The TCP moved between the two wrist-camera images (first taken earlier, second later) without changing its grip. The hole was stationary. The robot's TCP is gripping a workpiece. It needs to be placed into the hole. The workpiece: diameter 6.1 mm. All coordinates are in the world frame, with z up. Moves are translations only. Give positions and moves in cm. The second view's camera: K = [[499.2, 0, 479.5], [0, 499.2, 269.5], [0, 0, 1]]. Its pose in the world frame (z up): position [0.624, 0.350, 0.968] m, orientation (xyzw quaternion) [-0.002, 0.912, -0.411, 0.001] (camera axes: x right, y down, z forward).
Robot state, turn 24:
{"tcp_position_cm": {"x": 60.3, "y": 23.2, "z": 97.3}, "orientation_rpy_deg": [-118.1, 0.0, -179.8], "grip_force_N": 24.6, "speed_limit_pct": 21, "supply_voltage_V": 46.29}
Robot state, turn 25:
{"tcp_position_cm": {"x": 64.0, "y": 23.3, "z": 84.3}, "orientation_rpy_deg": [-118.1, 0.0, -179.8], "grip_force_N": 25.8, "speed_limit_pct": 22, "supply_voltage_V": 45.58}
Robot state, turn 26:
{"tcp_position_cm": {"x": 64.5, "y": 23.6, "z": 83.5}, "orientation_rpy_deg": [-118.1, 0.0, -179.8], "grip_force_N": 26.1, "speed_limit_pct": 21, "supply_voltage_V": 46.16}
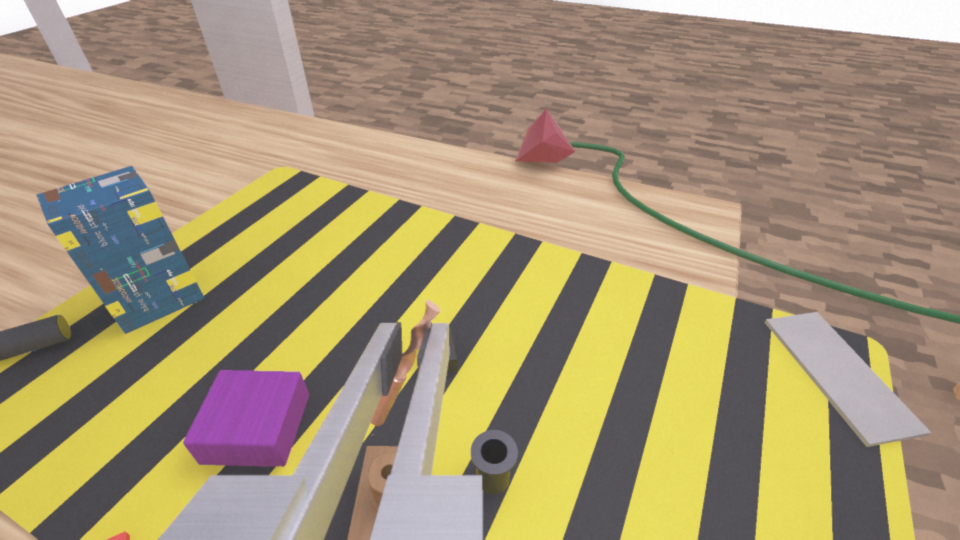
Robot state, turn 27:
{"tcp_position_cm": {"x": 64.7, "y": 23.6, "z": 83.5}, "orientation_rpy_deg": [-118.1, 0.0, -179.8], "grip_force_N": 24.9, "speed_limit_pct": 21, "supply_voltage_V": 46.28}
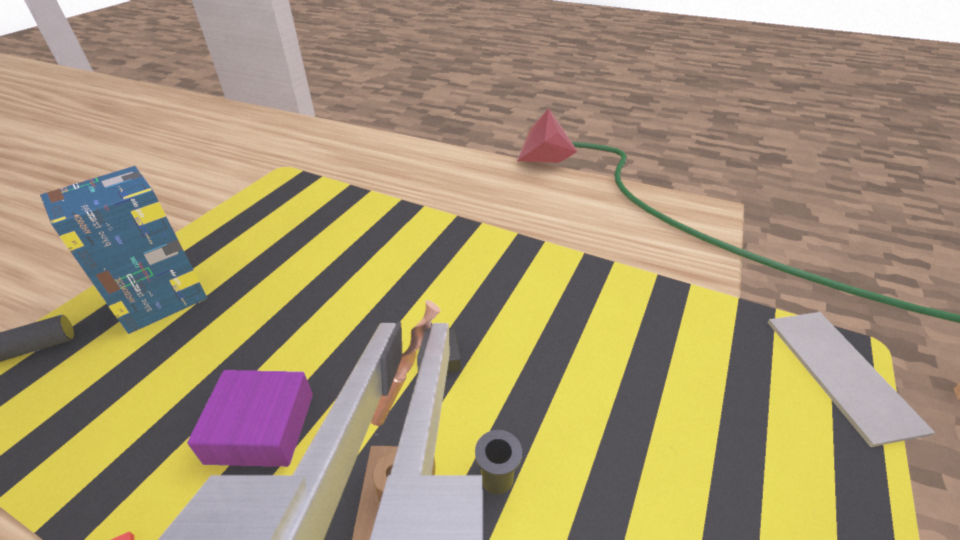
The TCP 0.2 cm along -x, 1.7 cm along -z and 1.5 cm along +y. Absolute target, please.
{"x": 64.5, "y": 25.1, "z": 81.8}

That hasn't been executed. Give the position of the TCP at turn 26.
{"x": 64.5, "y": 23.6, "z": 83.5}

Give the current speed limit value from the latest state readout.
21%
